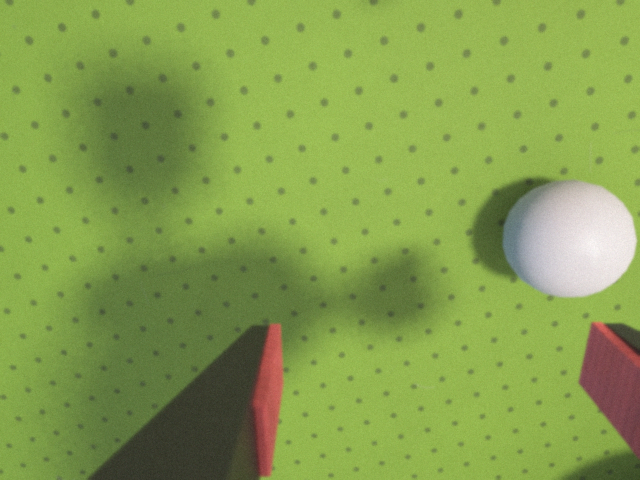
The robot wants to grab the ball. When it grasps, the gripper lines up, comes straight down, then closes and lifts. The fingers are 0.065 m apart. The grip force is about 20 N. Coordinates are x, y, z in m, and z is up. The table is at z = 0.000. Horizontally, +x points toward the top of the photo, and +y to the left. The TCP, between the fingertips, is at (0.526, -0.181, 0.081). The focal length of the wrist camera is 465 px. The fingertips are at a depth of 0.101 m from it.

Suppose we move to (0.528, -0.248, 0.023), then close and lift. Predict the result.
It's held firmly, and lifts cleanly.

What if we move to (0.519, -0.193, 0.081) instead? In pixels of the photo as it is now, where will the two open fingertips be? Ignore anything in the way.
(334, 378) and (630, 377)

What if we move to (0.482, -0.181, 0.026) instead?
(299, 369) and (479, 369)

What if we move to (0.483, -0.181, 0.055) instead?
(293, 425) and (510, 425)
